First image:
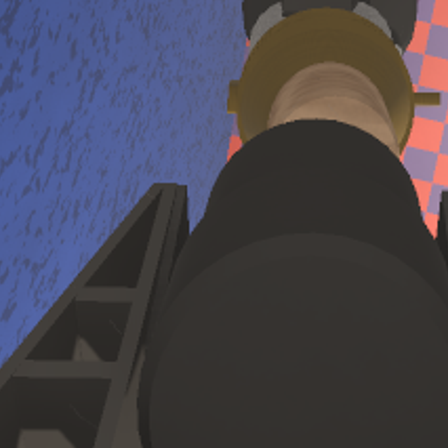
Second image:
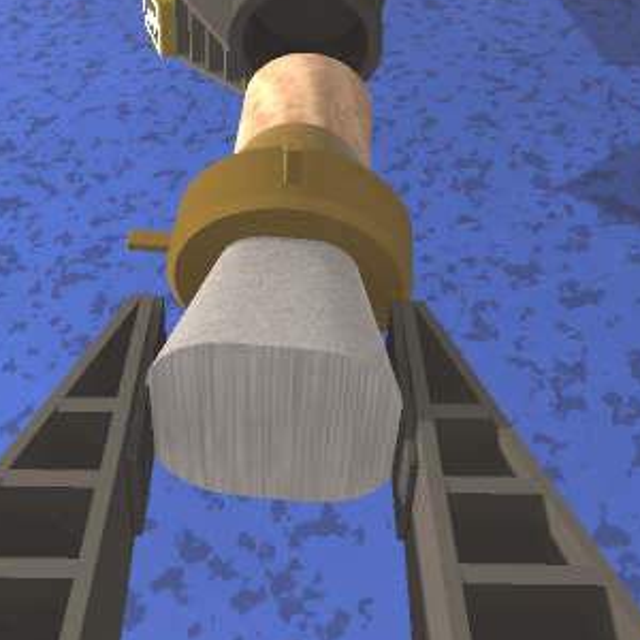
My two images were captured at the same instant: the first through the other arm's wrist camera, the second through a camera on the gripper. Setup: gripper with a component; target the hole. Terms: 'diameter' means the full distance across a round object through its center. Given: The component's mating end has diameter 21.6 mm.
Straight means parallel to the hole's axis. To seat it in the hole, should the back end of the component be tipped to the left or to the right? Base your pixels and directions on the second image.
right
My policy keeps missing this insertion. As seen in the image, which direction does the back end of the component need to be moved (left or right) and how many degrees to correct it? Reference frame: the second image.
Right, 2 degrees
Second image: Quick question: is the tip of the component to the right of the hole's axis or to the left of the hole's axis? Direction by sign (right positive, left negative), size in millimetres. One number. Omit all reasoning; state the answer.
1
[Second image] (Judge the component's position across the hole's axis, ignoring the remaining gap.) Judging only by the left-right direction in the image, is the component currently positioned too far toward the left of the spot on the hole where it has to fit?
No
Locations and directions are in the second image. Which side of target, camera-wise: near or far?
Near.
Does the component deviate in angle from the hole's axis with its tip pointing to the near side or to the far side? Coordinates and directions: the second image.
Near side
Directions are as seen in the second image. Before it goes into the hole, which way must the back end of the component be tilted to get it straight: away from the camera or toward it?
The back end must be tilted 3° toward the camera.
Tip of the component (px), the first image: (333, 161)
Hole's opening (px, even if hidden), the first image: (313, 228)
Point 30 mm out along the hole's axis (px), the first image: (316, 142)
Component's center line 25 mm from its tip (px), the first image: (326, 111)
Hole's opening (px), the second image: (305, 43)
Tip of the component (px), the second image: (308, 99)
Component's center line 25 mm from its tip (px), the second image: (295, 216)
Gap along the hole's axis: 19 mm
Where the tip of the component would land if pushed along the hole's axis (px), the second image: (312, 32)
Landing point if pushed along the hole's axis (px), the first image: (334, 220)
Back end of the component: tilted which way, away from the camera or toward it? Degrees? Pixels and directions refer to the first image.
Away from the camera, 2°
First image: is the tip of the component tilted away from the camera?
no
